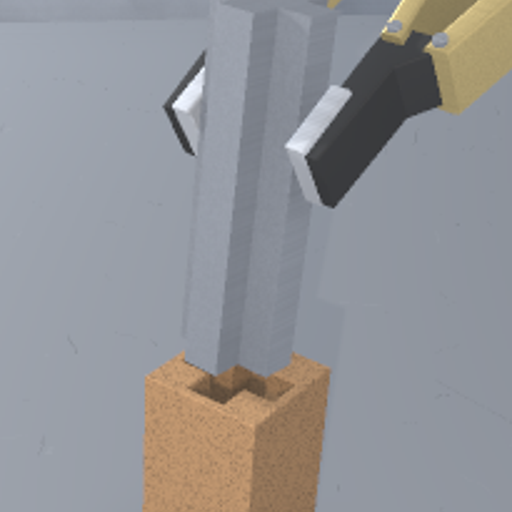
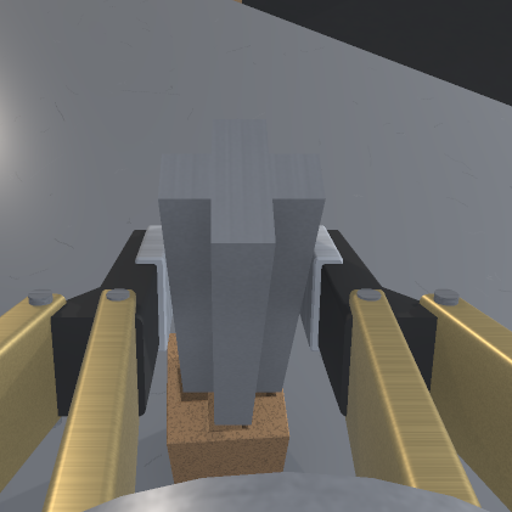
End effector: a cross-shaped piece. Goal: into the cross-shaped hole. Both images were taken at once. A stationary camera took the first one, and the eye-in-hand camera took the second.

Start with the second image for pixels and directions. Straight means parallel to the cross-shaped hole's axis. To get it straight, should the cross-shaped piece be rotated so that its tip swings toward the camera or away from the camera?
Toward the camera
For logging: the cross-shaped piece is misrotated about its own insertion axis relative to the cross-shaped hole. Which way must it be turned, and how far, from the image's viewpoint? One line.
counterclockwise 3 degrees
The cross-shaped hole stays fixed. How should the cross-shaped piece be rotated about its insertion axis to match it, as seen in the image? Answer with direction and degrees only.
counterclockwise 3 degrees
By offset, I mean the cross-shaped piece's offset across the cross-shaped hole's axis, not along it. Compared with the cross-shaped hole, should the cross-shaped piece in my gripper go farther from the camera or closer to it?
It should go farther from the camera.
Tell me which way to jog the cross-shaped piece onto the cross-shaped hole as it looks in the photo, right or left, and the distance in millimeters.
Left, 3 millimeters
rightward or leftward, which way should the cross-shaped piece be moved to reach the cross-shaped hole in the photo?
leftward
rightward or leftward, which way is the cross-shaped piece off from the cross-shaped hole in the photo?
rightward
